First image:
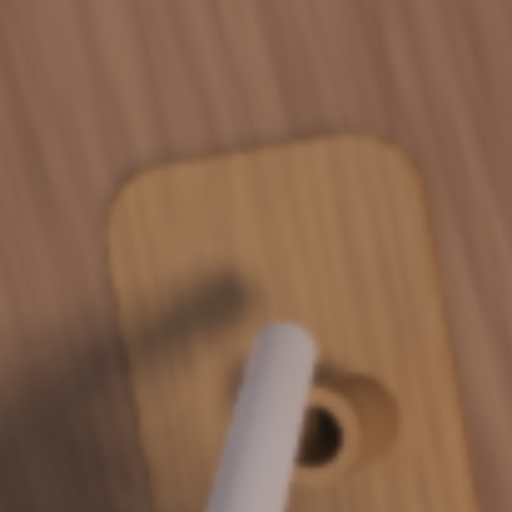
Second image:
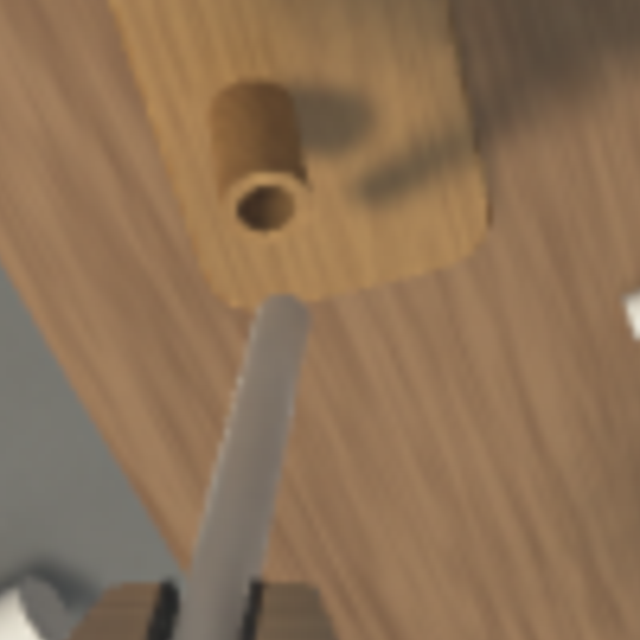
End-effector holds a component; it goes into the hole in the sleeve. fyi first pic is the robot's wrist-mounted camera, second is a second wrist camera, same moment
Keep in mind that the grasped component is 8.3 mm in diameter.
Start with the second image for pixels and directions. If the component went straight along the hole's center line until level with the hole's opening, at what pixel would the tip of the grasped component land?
x=275, y=271

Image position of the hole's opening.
x=266, y=209

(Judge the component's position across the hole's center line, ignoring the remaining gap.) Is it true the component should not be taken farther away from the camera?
Yes

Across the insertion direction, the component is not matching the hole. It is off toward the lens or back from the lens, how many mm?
Back from the lens, 12 mm.

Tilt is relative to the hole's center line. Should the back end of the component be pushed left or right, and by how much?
Right, 9°

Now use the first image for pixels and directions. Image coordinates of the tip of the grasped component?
x=284, y=351

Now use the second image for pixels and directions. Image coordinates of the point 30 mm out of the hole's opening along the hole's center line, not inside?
x=287, y=345

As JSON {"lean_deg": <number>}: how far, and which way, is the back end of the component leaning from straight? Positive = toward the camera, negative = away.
{"lean_deg": 20}

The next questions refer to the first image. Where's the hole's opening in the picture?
x=311, y=436

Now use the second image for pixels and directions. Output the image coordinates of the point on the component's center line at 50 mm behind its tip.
x=246, y=479

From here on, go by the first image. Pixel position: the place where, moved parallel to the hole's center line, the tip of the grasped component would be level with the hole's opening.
x=306, y=346

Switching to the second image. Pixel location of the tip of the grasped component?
x=283, y=318

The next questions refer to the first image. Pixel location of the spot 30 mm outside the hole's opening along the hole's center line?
x=245, y=462

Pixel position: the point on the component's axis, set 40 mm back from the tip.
x=251, y=486
